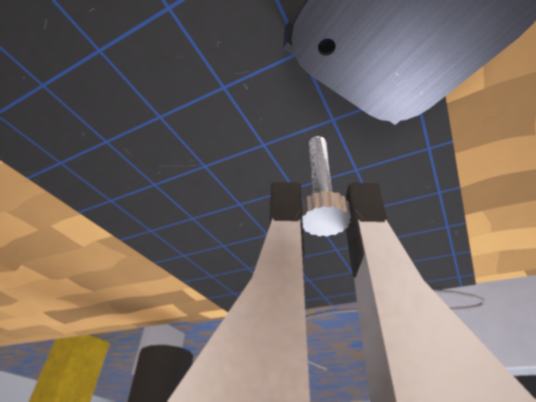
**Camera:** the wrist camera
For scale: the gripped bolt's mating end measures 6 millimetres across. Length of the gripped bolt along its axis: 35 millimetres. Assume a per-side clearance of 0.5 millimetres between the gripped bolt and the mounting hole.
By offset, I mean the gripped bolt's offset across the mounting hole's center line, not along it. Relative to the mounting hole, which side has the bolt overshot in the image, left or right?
Left
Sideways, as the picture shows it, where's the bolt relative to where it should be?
Too far left
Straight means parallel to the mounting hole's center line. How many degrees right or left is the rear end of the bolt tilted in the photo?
2.1° right.
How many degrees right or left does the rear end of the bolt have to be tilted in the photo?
2.1° left.
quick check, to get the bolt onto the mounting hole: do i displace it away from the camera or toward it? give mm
toward the camera, 12 mm
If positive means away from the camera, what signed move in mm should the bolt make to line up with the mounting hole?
-12 mm
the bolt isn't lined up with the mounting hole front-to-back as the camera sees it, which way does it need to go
forward, toward the camera
